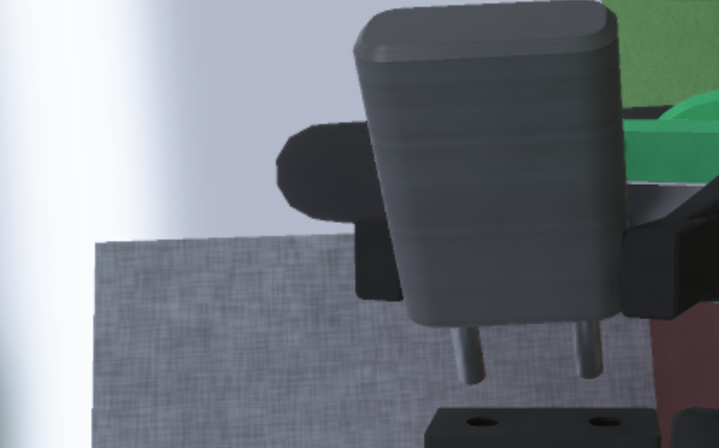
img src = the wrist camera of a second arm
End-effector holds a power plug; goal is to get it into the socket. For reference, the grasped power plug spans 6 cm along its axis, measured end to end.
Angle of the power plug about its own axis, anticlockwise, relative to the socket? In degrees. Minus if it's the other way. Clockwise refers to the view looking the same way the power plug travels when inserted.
-1

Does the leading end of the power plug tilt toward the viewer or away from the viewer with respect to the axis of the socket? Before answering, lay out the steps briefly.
If it were straight, the power plug would be seen about 76° from end-on
It's seen about 50° from end-on
Its rear end leans 76 - 50 = 26° toward the viewer, so its leading end points away from the viewer
Answer: Away

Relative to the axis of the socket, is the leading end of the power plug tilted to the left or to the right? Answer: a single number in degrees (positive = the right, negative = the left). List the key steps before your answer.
Leading end at (531, 375)
50 mm back along its center line: (495, 94)
If it were straight, that would be at (531, 61)
The difference has a component of 32.9 px to the left
At about 6.91 px/mm, that's 32.9 / 6.91 = 4.8 mm
Its rear end leans asin(4.8 / 50) = 6° that way, so its leading end points to the right
Answer: 6

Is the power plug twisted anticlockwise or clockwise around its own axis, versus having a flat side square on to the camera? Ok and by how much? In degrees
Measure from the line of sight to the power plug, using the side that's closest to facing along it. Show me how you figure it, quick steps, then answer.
Across its leading end, its midline runs from (459, 379) to (603, 371)
Square to the camera, that would run from (459, 385) to (602, 365)
So it's rolled about 8° clockwise
Answer: Clockwise, 8°

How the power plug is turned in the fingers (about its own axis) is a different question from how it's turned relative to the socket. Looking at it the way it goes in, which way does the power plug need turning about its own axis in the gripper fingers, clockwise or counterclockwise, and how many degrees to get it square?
17° clockwise

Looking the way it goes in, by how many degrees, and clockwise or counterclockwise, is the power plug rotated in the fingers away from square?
It's rotated 17° counterclockwise away from square.

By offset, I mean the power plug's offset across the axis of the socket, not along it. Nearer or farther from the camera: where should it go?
nearer

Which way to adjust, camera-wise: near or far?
Near.

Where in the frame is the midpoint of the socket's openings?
(545, 421)

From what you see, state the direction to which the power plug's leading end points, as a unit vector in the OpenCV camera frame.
[0.04, 0.82, 0.56]

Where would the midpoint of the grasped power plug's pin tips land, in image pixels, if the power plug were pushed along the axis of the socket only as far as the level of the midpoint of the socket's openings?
(531, 410)
